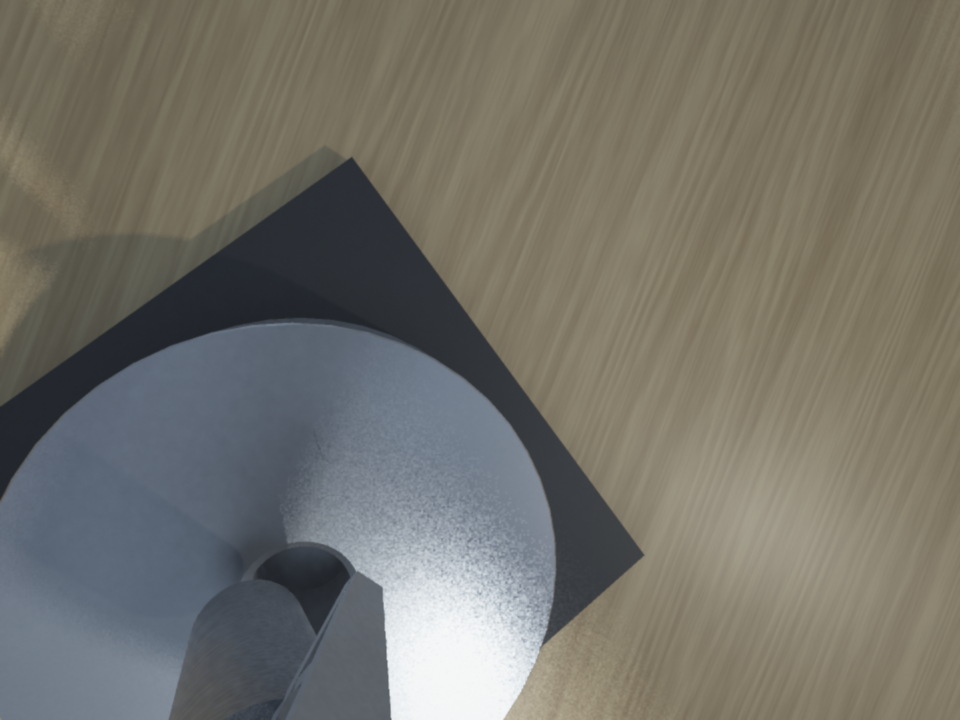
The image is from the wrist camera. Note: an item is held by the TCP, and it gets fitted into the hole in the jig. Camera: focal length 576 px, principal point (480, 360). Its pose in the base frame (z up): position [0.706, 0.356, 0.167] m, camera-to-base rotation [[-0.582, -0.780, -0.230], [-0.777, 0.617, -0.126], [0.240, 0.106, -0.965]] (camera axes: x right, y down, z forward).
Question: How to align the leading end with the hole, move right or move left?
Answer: right
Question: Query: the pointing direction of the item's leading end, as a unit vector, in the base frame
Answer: [-0.12, 0.30, -0.95]
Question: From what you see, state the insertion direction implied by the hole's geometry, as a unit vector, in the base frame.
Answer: [0.00, 0.00, -1.00]
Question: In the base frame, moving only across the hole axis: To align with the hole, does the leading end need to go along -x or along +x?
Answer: -x
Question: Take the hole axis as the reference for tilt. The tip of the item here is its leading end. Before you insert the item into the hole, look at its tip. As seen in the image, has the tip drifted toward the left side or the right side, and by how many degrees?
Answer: The left side, 6 degrees
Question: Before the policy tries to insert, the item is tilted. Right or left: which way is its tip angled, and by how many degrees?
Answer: Left, 6 degrees
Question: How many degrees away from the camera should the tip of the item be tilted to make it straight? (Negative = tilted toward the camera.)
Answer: -18°
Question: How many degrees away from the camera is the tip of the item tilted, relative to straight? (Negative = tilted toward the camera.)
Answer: 18°
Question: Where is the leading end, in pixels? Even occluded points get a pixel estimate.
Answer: (249, 637)
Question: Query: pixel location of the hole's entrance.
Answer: (299, 599)
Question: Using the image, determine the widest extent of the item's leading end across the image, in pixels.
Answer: 127 px
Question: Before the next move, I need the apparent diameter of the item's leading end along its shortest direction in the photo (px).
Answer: 106 px
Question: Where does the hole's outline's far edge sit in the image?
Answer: (290, 648)
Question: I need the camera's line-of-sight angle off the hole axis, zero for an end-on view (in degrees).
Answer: 28 deg
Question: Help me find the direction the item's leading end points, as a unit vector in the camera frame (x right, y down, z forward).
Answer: [-0.39, 0.17, 0.90]
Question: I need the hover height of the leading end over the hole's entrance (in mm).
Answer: 14 mm
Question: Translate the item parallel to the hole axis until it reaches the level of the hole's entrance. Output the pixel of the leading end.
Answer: (258, 600)
